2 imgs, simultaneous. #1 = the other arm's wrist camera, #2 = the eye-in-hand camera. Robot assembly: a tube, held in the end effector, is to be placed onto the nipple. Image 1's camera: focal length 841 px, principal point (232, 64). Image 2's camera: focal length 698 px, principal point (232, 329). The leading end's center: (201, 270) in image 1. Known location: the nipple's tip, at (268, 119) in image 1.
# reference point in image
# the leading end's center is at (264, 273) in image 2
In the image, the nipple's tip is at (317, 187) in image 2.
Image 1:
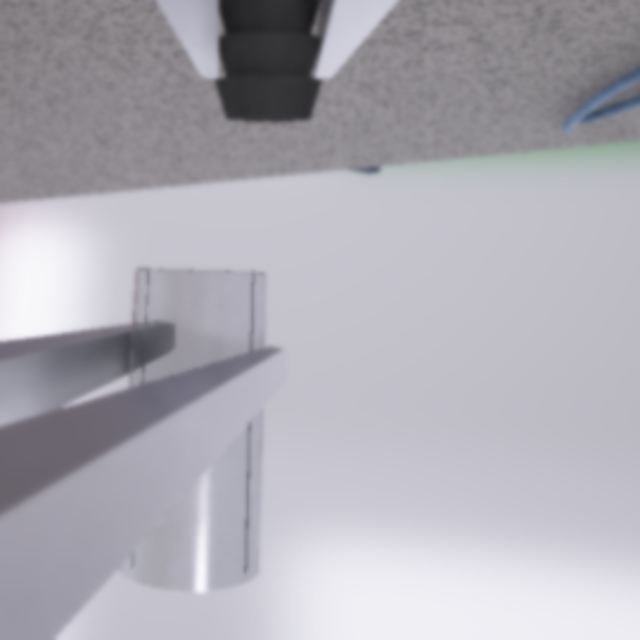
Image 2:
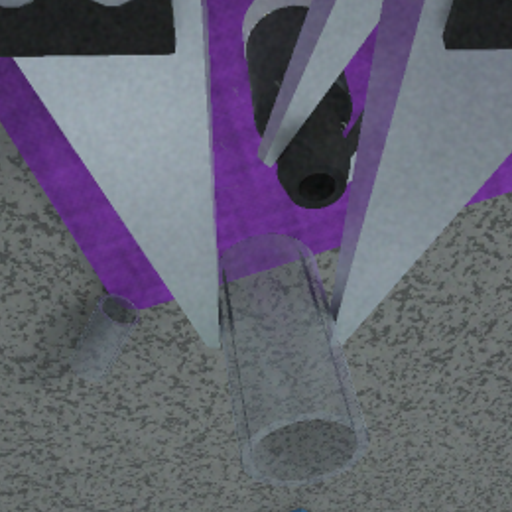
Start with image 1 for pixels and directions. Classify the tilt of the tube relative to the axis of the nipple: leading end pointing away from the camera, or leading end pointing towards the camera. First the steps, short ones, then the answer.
Leading end at (201, 270)
30 mm back along its center line: (192, 499)
If it were straight, that would be at (199, 490)
The difference has a component of 11.2 px towards the camera
At about 2.85 px/mm, that's 11.2 / 2.85 = 3.9 mm
Its rear end leans asin(3.9 / 30) = 7° that way, so its leading end points away from the camera
So: Away
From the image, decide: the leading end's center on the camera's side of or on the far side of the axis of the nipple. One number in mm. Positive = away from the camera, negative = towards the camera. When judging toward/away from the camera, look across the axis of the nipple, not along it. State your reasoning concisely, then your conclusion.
Image 1: leading end at (201, 270), nipple at (268, 119)
Image 2: leading end at (264, 273), nipple at (317, 187)
Let g be the gap along the axis, d the offset away from image 1's camera, and s the offset to the right in image 1
s ≈ -9.3 mm
In image 1 it looks 21.7 mm out along the axis: 1.0 g + 0.05 d = 21.7
In image 2 it looks -12.0 mm across the axis (right is positive): -0.78 d + 0.62 s = -12.0
Solving: g = 21.3 mm, d = 8.0 mm
So: 8.0
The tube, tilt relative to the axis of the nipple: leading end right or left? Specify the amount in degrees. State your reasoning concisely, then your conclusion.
Leading end at (201, 270)
30 mm back along its center line: (192, 499)
If it were straight, that would be at (199, 490)
The difference has a component of 5.7 px left
At about 7.29 px/mm, that's 5.7 / 7.29 = 0.8 mm
Its rear end leans asin(0.8 / 30) = 2° that way, so its leading end points right
So: Right, 2°
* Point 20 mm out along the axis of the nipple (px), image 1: (268, 268)
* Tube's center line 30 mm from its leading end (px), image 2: (294, 406)
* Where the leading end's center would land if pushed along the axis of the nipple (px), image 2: (255, 192)
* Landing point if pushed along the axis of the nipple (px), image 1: (202, 122)
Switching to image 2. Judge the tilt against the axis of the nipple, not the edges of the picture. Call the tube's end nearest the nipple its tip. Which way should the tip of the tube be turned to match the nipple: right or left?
Right
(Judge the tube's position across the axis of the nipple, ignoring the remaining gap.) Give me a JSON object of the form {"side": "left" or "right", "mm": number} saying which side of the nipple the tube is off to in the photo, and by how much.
{"side": "left", "mm": 12.2}
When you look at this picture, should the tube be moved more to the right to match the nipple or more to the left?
right
